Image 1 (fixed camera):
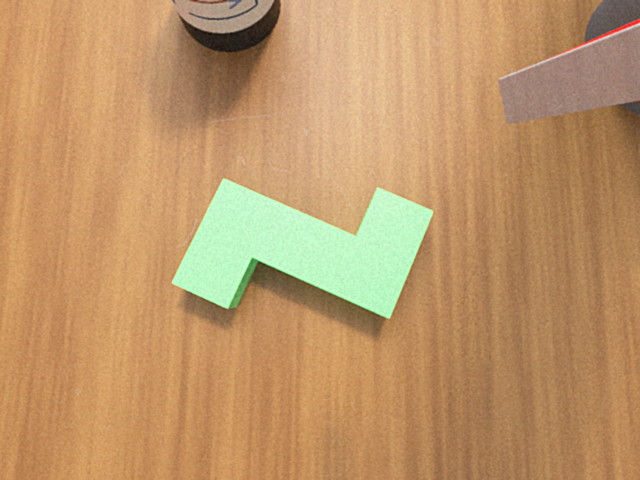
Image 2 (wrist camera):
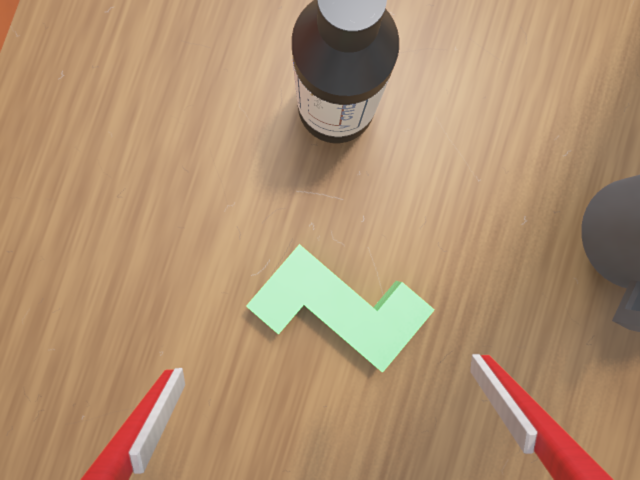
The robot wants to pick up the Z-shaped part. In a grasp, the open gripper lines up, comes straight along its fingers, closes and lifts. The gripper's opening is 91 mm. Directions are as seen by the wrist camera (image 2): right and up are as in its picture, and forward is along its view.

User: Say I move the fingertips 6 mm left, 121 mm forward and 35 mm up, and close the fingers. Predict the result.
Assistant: It slips out as the fingers close.
